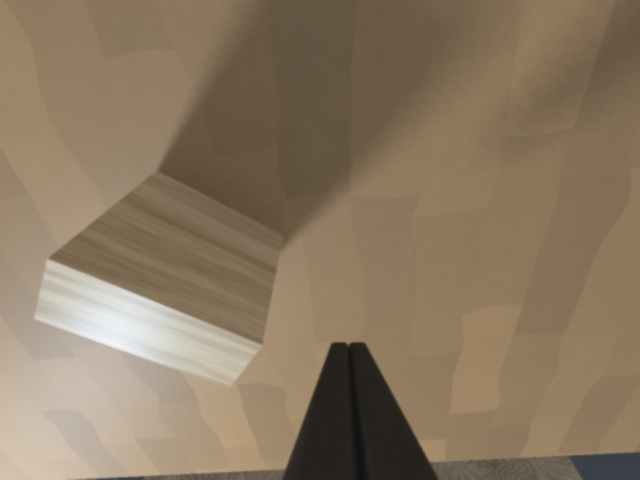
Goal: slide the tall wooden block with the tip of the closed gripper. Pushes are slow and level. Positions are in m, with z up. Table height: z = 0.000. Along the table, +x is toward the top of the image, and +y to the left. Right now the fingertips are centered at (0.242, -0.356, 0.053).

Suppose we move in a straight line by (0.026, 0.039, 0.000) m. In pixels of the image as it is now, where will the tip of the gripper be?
(232, 299)

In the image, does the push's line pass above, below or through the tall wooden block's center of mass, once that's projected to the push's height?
Above it

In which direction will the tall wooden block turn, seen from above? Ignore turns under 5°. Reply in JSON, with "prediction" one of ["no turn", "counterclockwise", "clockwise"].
{"prediction": "counterclockwise"}

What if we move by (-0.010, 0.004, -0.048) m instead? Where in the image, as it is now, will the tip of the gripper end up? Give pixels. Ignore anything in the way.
(332, 289)

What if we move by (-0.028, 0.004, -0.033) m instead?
(332, 336)

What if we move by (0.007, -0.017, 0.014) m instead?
(405, 373)

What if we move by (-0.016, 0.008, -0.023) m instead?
(324, 334)

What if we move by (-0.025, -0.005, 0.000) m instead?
(357, 393)

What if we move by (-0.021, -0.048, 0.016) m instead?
(481, 427)
